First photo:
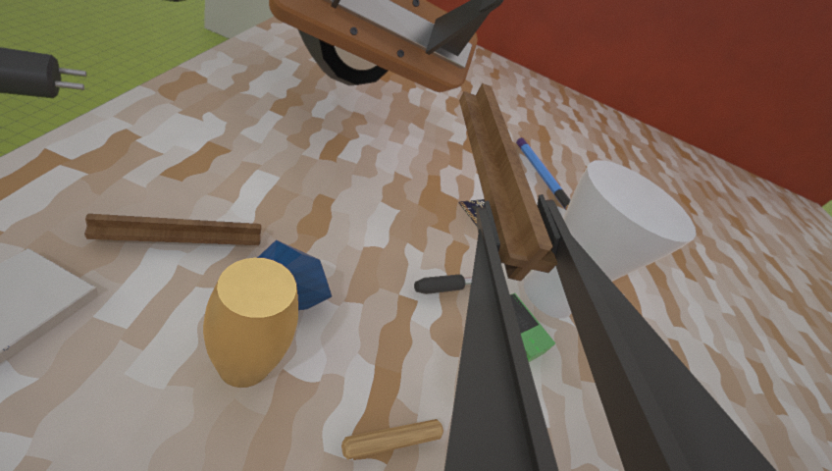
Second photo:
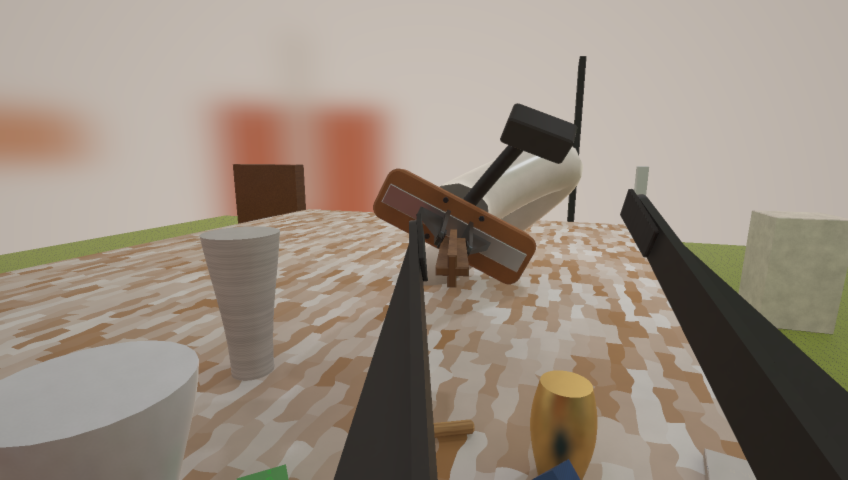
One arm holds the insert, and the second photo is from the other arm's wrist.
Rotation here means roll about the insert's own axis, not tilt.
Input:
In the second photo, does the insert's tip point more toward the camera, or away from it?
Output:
Toward

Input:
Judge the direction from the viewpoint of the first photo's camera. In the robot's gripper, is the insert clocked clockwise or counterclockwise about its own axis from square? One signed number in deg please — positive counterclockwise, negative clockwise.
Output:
-27

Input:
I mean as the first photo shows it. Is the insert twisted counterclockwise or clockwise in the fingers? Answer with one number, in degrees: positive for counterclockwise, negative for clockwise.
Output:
-27
